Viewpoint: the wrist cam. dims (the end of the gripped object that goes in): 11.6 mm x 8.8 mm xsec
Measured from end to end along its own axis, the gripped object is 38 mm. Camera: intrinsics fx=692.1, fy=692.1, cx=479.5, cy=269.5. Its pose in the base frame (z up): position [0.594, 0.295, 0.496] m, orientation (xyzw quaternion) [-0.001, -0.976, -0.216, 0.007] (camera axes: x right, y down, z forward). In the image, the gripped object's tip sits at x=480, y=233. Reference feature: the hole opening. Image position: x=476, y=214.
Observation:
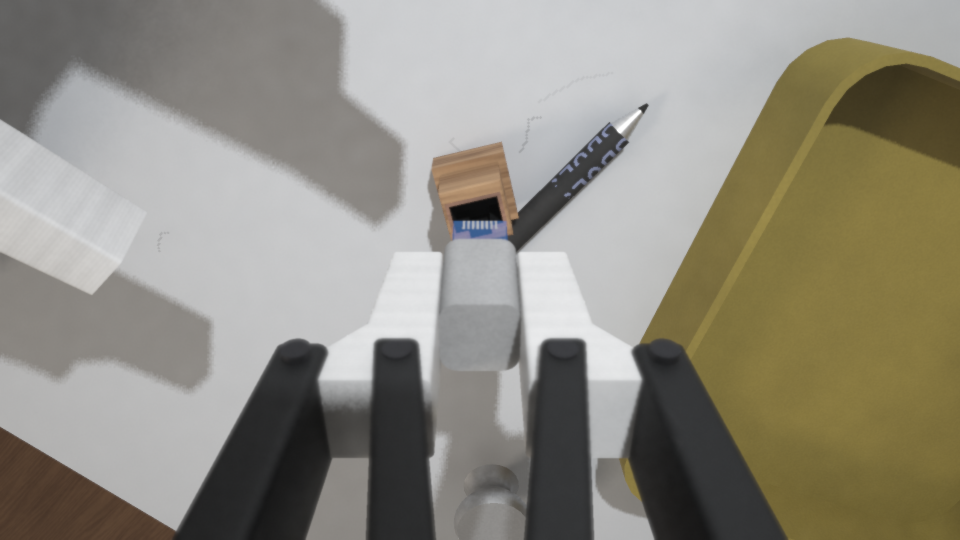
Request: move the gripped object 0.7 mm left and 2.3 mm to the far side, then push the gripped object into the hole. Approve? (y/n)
No. Swing the gripped object's rear end 7° to the near side, pivoting on its tip. Twist it 13° counterclockwise, as seen from its rear end. Then make that move, and slide it straight in.
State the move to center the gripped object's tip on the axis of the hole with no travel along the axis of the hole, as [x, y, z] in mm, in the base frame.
[0.6, 2.3, 0.0]
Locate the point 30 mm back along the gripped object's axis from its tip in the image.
x=480, y=311
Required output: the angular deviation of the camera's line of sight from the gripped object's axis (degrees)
29°
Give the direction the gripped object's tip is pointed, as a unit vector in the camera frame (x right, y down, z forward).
[0.00, -0.53, 0.85]
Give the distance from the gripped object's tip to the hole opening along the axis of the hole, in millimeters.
18.0 mm
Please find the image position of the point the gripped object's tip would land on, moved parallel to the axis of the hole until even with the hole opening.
x=478, y=205
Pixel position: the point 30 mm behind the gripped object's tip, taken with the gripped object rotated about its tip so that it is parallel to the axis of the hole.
x=482, y=294
